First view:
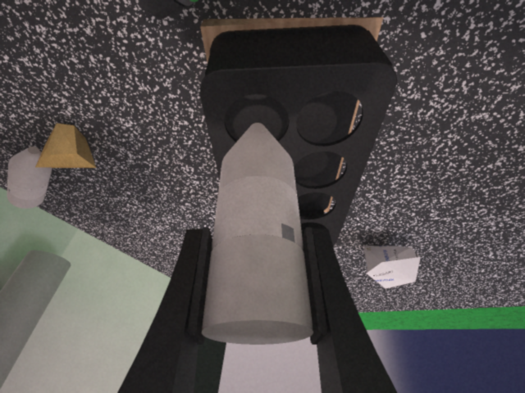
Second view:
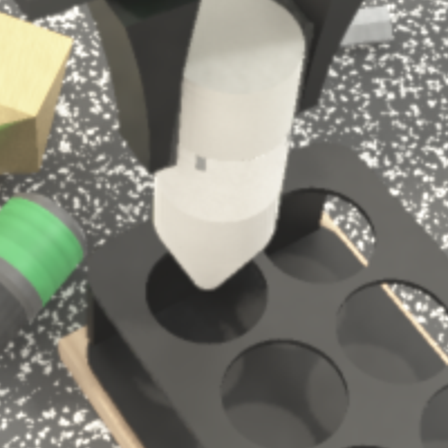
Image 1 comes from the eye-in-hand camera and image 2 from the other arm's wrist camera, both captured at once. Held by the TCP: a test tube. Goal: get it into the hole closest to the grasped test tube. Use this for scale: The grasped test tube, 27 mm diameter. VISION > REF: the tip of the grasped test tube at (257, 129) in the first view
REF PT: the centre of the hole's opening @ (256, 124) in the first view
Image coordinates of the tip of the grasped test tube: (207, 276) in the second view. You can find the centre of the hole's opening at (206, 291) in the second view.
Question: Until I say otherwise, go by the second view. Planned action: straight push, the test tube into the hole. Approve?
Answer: No. Move the test tube 0.001 m towards the camera. Then slide it straight in.
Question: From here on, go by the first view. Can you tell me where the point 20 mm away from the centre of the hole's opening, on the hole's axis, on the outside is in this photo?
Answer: (256, 154)
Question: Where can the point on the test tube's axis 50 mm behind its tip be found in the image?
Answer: (257, 227)
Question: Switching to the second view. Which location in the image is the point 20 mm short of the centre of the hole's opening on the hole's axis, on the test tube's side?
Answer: (212, 242)
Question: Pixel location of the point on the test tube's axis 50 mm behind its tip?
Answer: (222, 141)
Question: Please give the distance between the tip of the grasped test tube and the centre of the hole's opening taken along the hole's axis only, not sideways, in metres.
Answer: 0.005 m
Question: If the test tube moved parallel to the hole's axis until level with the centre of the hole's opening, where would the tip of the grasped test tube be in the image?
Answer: (206, 288)
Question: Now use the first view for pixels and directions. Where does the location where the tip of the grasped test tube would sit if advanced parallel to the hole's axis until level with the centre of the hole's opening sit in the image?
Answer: (257, 122)
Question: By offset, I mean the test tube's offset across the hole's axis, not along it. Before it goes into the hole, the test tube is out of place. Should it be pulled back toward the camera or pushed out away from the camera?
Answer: Pushed out
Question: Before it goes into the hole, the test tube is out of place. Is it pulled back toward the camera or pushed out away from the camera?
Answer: Pulled back
